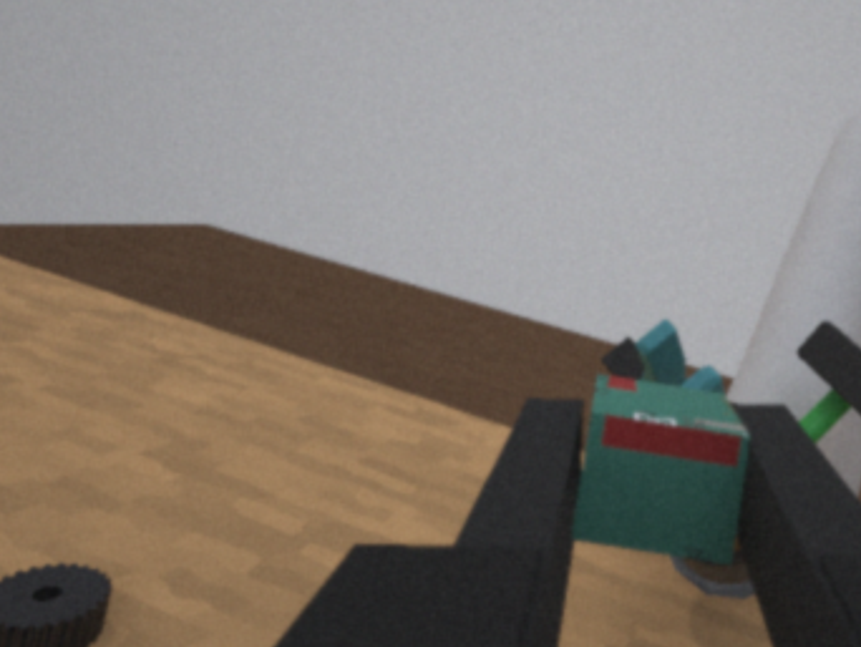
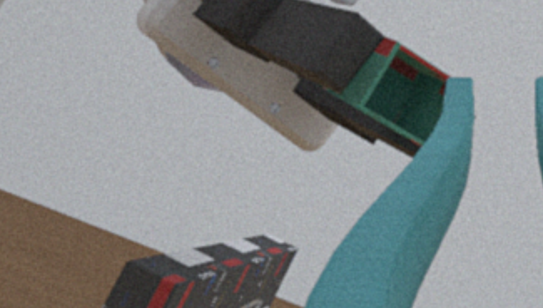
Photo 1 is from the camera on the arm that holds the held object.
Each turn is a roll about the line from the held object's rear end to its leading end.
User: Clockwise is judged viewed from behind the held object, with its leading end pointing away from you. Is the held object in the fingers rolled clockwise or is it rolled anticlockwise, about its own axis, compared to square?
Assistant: Clockwise

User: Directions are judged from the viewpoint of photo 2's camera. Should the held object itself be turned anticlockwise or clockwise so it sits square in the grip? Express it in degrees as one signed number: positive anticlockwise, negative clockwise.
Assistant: -7

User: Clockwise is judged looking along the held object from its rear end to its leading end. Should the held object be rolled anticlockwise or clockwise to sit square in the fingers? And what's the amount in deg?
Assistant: Anticlockwise, 7°

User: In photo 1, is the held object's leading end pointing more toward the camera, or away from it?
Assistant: Away
